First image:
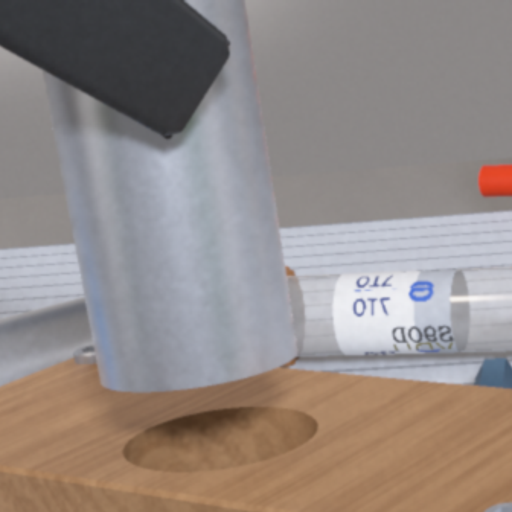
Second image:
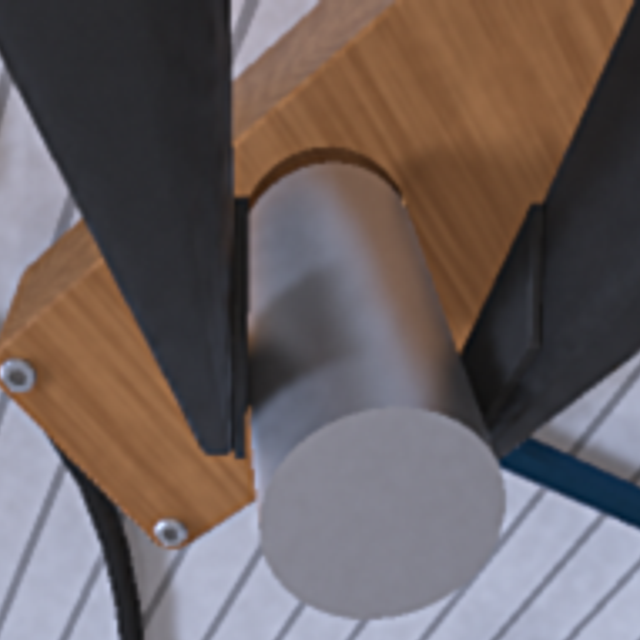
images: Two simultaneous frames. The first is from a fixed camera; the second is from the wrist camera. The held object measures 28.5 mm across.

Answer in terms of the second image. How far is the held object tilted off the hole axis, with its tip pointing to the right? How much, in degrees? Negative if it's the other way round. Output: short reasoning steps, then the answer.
Tip at (326, 261)
50 mm back along its center line: (360, 423)
If it were straight, that would be at (337, 425)
The difference has a component of 23.8 px to the right
At about 7.8 px/mm, that's 23.8 / 7.8 = 3.1 mm
Its back end leans asin(3.1 / 50) = 4° that way, so its tip points to the left
Final answer: -4
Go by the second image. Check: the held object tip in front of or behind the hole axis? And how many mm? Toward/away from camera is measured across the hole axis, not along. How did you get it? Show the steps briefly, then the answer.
The second image: tip at (326, 261), hole at (323, 241)
The first image: tip at (199, 365), hole at (220, 437)
Let g be the gap along the axis, d the offset away from the second image's camera, and s the offset to the right in the second image
s ≈ 0.2 mm
In the second image it looks 2.8 mm out along the axis: 0.37 g + 0.93 d = 2.8
In the first image it looks 10.7 mm out along the axis: 0.95 g + 0.09 d + 0.29 s = 10.7
Solving: g = 11.3 mm, d = -1.5 mm
Final answer: 1.5 mm in front
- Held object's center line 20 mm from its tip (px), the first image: (176, 227)
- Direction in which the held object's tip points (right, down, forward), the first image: [0.13, 0.95, 0.28]
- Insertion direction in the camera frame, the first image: [0.10, 0.94, 0.33]
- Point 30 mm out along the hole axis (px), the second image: (329, 325)
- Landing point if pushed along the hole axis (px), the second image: (324, 232)
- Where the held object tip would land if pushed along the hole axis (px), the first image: (210, 439)
